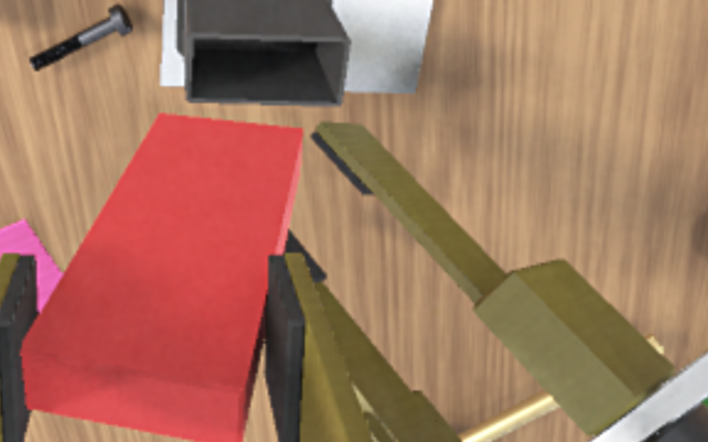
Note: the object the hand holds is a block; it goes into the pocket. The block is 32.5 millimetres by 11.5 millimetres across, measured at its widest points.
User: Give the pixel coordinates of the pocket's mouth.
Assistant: (266, 70)
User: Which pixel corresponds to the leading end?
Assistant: (229, 142)
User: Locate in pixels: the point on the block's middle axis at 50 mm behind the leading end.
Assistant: (179, 269)
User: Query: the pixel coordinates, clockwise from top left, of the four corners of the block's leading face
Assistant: (162, 114), (300, 129), (297, 170), (162, 154)
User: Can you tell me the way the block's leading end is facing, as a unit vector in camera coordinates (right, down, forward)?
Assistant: [0.24, -0.44, 0.86]
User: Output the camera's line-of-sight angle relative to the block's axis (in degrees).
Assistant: 28 degrees
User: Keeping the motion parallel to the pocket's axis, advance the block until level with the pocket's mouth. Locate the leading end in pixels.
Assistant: (223, 97)
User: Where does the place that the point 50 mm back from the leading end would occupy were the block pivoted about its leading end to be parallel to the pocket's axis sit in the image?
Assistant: (248, 276)
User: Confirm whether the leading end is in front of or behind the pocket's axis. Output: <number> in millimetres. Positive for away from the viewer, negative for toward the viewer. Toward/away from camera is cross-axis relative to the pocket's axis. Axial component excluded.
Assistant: 4.7
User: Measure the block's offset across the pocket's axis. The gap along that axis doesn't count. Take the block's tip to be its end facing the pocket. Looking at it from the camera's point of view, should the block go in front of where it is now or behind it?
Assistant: front
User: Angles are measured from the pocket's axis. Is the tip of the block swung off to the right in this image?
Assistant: Yes.
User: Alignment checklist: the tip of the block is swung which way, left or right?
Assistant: right
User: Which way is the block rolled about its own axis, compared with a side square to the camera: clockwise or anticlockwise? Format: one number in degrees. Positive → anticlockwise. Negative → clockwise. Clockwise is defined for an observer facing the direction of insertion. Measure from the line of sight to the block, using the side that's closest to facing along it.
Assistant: 17
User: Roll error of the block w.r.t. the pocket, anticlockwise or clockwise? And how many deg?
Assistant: Anticlockwise, 2 degrees
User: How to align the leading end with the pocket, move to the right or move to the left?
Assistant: Right
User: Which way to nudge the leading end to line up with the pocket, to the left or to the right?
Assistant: Right
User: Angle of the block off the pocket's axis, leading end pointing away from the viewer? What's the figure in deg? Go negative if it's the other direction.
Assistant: 4
